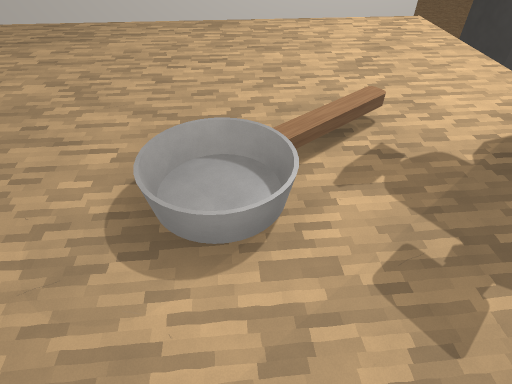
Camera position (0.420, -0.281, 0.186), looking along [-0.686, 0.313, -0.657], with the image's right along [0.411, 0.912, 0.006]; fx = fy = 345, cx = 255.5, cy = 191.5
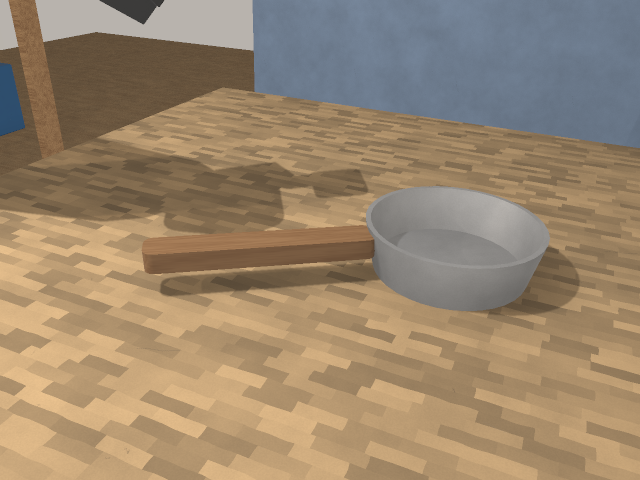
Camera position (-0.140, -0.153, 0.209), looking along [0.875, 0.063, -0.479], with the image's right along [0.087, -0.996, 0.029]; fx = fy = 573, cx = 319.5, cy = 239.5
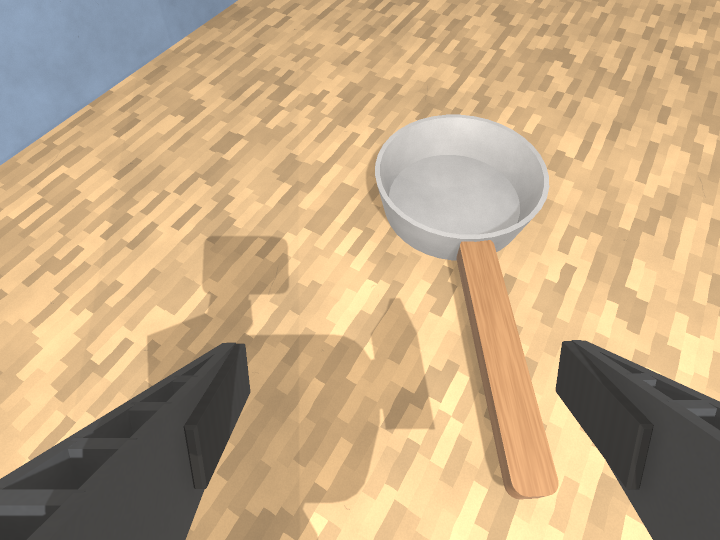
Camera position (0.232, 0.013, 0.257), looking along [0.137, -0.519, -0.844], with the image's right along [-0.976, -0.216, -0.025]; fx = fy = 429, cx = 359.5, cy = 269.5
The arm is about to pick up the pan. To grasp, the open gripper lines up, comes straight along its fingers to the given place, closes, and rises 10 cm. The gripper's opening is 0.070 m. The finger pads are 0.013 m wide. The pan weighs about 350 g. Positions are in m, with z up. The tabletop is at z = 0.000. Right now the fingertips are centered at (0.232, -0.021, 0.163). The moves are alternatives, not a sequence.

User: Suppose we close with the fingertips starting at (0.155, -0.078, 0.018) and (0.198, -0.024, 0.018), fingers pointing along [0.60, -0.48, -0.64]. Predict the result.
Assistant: It swings in the fingers, since they grip too far from its center of mass.

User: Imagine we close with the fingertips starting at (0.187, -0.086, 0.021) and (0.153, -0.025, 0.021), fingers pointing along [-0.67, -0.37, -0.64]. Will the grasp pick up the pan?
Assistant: No
